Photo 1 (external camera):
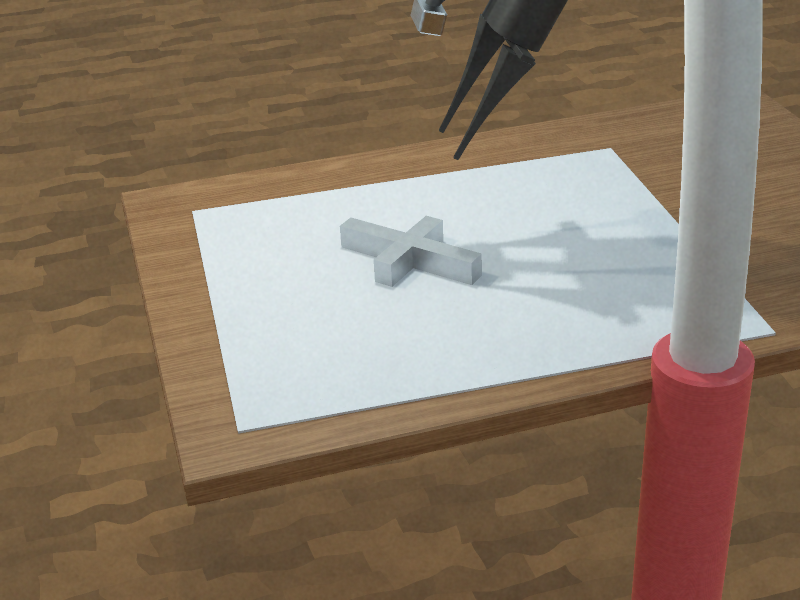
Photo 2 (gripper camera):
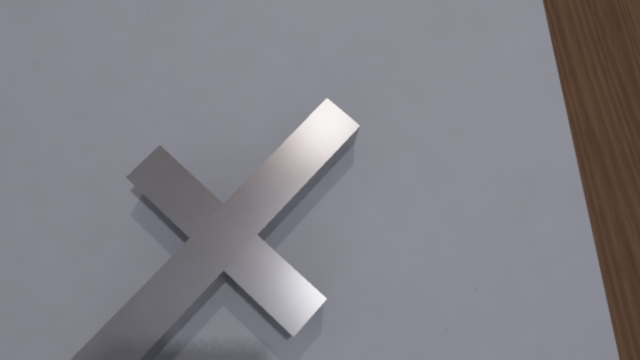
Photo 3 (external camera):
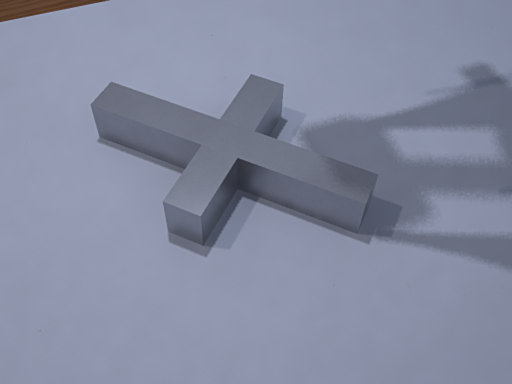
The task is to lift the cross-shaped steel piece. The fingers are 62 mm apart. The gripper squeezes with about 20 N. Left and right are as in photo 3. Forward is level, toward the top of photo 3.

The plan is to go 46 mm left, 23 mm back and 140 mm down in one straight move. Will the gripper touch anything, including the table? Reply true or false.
true
